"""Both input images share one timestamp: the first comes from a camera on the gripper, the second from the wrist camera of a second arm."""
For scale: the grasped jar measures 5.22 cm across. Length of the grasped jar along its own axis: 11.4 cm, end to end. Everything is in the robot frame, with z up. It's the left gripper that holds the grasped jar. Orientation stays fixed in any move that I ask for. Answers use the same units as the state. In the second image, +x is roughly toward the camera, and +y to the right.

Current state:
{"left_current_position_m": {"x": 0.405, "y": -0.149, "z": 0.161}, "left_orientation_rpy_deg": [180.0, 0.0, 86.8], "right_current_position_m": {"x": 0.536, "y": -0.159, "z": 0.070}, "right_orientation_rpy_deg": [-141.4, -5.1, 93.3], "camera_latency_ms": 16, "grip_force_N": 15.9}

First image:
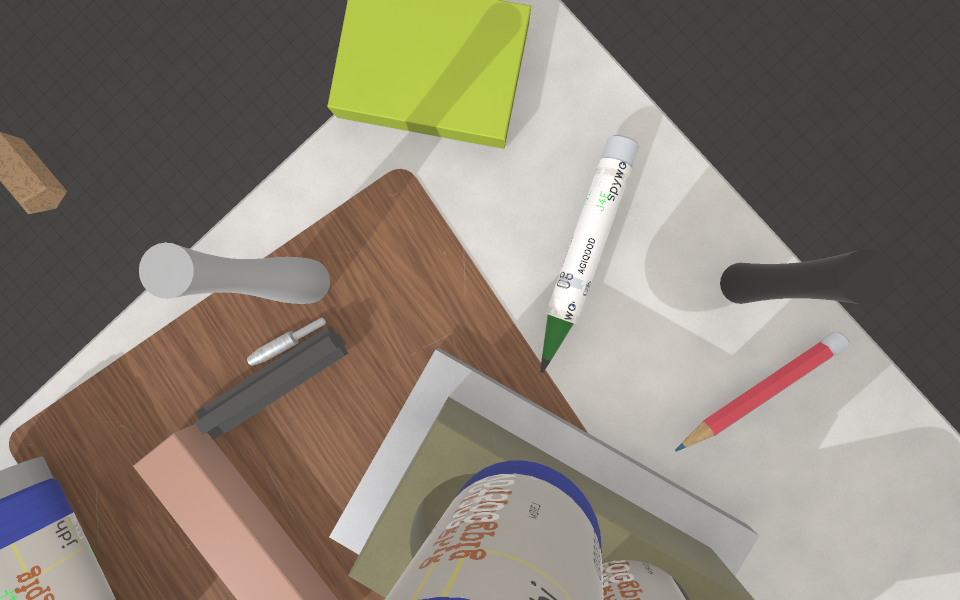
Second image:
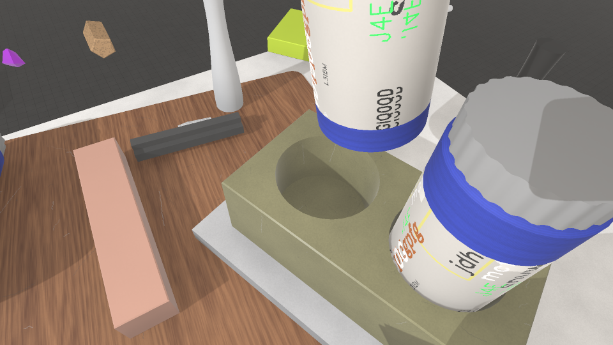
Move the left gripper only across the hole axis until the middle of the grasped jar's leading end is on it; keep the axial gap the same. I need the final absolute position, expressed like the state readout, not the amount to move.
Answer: {"x": 0.421, "y": -0.167, "z": 0.161}
